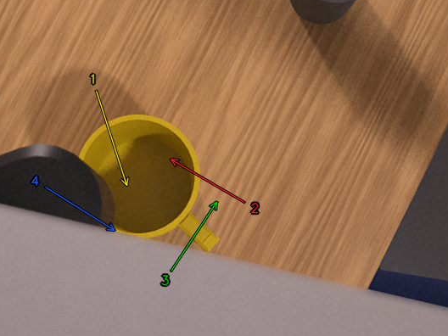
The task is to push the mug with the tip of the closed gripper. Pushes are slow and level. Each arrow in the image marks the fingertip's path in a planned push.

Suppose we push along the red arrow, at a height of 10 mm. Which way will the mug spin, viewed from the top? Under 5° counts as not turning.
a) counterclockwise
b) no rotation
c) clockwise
a

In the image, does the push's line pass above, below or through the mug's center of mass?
Above it

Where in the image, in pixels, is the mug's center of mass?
(147, 188)

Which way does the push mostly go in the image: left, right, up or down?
left

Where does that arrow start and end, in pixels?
From (244, 202) to (171, 159)
